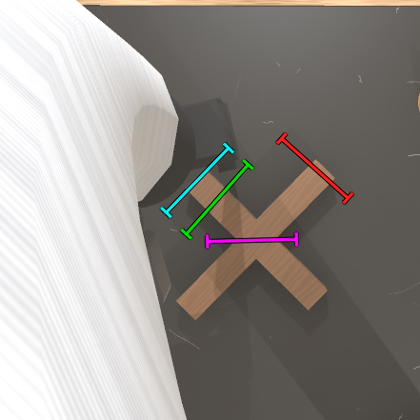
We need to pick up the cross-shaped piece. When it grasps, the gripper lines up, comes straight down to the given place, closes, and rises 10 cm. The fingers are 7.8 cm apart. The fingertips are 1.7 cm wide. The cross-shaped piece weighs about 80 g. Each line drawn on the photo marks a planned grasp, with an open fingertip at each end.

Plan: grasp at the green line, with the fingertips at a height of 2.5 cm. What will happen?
The fingers miss it, and close on air.
